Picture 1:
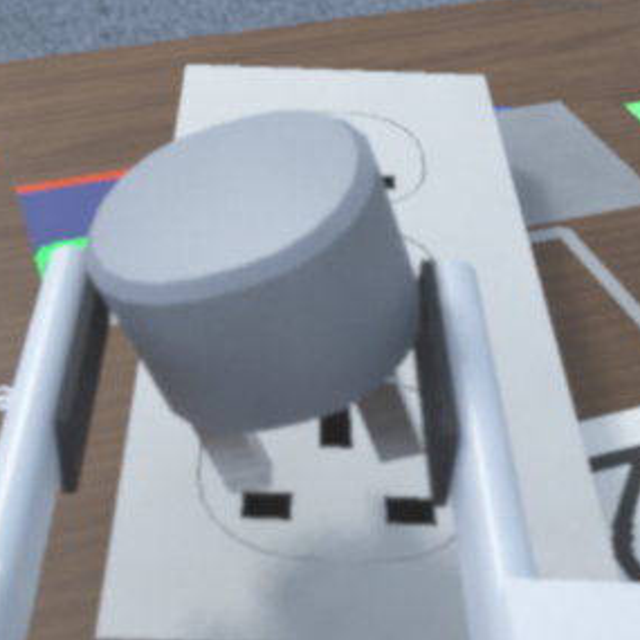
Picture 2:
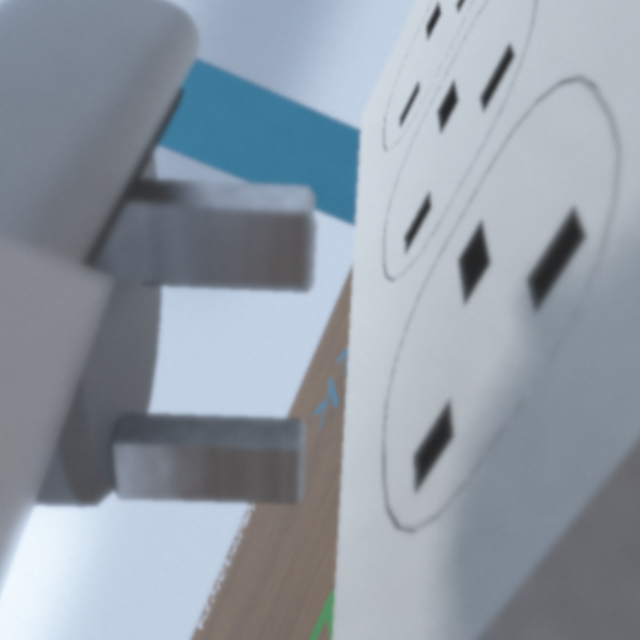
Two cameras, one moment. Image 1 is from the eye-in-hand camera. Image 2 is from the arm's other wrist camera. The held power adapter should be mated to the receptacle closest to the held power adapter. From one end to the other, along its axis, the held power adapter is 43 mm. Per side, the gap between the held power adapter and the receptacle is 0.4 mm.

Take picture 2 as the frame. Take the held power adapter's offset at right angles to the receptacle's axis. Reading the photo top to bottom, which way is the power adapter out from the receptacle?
Toward the bottom

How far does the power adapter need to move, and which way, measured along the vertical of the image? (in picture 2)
5.2 mm toward the top

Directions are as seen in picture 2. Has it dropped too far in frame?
Yes

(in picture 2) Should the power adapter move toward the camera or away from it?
away

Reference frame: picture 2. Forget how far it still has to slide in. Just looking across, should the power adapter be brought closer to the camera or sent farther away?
farther away

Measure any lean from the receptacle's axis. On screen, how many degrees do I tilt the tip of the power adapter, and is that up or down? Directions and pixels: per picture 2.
19.1°, down

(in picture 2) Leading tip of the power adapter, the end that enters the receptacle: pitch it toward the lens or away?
Away

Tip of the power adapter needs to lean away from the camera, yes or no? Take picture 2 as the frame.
Yes
